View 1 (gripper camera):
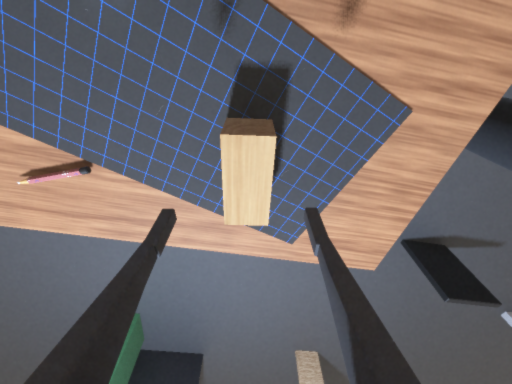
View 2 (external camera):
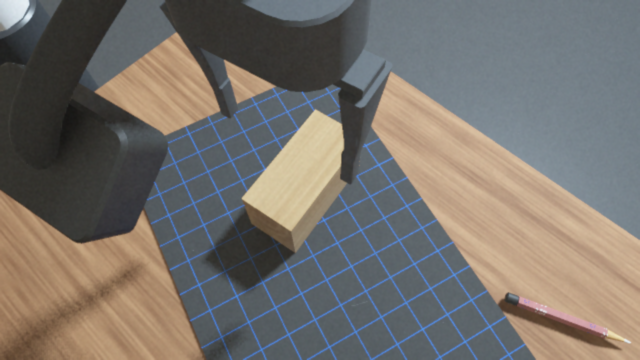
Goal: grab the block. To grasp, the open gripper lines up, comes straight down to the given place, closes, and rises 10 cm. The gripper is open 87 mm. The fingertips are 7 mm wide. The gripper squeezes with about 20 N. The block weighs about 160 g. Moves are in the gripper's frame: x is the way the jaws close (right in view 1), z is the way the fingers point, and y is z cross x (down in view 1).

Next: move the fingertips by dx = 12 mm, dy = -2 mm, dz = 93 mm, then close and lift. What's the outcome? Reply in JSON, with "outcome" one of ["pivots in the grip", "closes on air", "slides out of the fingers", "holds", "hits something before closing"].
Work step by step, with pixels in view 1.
Open fingertips: (214, 155) and (298, 155)
Their height above the table: 27 mm
Way in: clear.
The fingers overlap it by 27 mm from their tips.
Width at the pads: 49 mm
Once gripped, the pads press on it about 5° from head-on.
Weight: about 160 g
Center of mass: (247, 173), 21 mm horizontally from the middle of where it's gripped
The pads can hold that.
Answer: {"outcome": "holds"}
